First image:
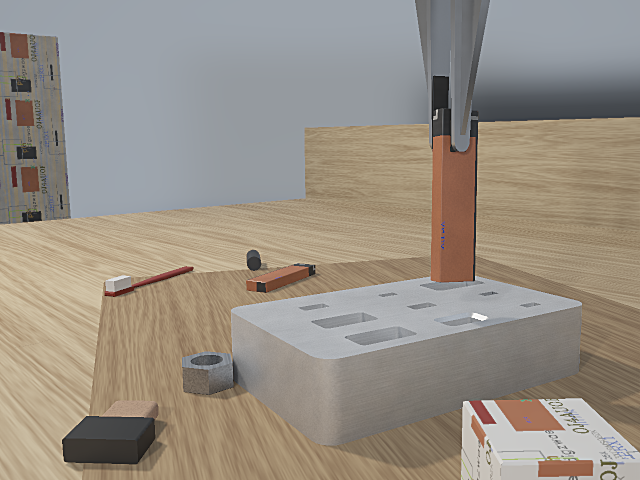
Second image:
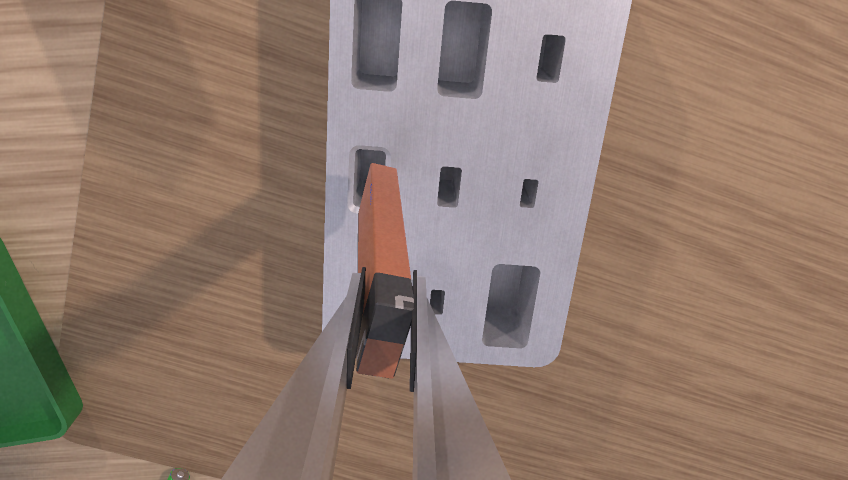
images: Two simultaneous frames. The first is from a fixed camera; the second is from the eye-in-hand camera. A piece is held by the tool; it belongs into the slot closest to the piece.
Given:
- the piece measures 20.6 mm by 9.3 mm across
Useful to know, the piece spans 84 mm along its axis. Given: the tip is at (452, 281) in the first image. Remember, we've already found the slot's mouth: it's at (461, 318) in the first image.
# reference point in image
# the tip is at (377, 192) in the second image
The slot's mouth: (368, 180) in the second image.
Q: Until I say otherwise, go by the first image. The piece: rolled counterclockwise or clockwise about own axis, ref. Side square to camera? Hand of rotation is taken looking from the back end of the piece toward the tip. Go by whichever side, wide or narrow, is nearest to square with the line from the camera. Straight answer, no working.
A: counterclockwise
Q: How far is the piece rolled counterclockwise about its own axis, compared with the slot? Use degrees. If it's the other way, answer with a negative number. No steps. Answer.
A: -10
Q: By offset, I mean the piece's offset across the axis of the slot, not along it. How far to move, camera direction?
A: 1.3 mm toward the camera.
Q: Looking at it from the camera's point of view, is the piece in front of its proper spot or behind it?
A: behind
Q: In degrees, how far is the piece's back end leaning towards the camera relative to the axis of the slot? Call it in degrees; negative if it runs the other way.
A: -7
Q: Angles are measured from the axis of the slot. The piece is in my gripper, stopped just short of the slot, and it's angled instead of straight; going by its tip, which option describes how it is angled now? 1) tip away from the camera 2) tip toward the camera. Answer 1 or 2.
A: 2
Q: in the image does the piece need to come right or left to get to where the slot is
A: right
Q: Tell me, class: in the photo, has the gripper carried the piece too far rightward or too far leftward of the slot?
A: It has carried it too far leftward.
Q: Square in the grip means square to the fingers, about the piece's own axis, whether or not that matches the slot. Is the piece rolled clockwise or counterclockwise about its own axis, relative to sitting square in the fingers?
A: clockwise
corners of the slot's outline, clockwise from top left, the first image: (436, 319), (470, 312), (486, 318), (452, 325)
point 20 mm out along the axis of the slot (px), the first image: (462, 279)
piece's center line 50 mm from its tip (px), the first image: (454, 180)
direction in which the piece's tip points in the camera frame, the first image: [-0.01, 1.00, 0.04]
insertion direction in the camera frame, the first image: [0.01, 0.99, 0.16]
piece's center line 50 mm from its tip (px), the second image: (381, 266)
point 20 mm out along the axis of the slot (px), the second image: (364, 199)
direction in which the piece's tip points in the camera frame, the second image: [-0.09, -0.47, 0.88]
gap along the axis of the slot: 18.9 mm
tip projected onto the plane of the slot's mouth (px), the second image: (380, 175)
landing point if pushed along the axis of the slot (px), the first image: (452, 317)
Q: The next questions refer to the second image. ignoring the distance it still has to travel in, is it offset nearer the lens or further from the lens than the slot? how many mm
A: nearer the lens, 3.0 mm
